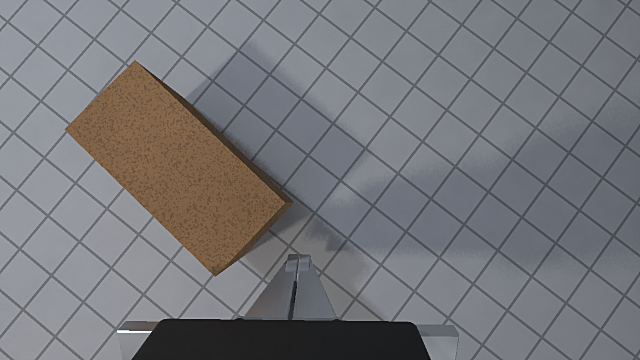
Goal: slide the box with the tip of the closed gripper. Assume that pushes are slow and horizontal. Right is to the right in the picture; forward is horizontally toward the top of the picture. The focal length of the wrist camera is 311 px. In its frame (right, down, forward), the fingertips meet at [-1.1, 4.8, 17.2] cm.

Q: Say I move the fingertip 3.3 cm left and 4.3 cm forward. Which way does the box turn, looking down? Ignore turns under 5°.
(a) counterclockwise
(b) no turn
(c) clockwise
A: a
